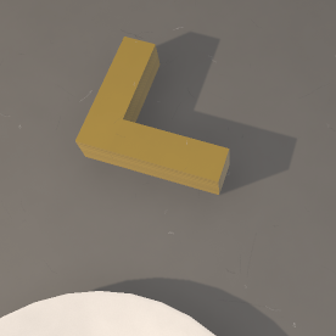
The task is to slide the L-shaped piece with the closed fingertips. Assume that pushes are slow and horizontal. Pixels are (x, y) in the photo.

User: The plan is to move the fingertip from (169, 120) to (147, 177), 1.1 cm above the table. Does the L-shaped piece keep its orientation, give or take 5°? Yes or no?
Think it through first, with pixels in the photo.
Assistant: In the photo, it goes mostly down.
The center of mass is at (143, 125).
The push's line passes right of the center of mass.
Pushing down, right of the center of mass, turns it clockwise.
Answer: No
